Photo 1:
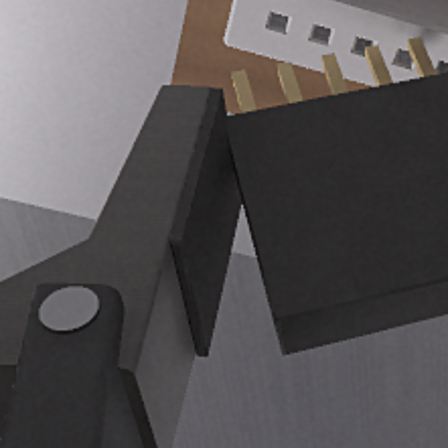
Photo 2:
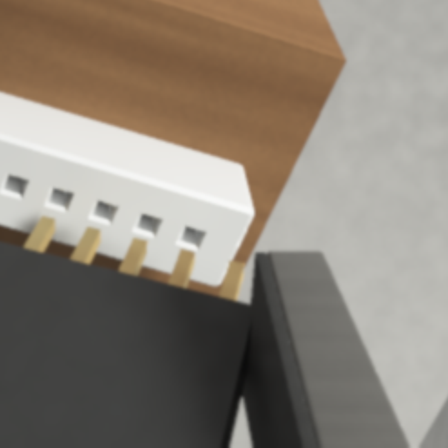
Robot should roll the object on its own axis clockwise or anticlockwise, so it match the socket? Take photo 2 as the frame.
clockwise
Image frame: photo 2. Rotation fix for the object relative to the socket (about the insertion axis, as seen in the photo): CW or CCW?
CW
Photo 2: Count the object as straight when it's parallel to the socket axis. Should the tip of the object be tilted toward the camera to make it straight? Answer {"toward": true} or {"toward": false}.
{"toward": true}
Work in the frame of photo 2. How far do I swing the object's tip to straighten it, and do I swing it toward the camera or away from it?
8°, toward the camera
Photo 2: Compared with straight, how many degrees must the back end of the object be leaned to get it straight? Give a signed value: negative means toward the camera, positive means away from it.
+8°
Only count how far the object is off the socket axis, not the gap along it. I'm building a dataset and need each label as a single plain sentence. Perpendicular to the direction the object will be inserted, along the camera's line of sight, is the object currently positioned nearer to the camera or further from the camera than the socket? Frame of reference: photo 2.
It is positioned further from the camera.
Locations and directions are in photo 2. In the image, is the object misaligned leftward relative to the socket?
No
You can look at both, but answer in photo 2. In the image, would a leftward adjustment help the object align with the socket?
Yes
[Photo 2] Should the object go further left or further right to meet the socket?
left
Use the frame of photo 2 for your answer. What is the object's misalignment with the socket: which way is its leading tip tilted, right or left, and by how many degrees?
Right, 18 degrees
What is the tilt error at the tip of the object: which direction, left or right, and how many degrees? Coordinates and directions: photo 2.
Right, 18°
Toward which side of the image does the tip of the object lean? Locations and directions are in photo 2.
Right
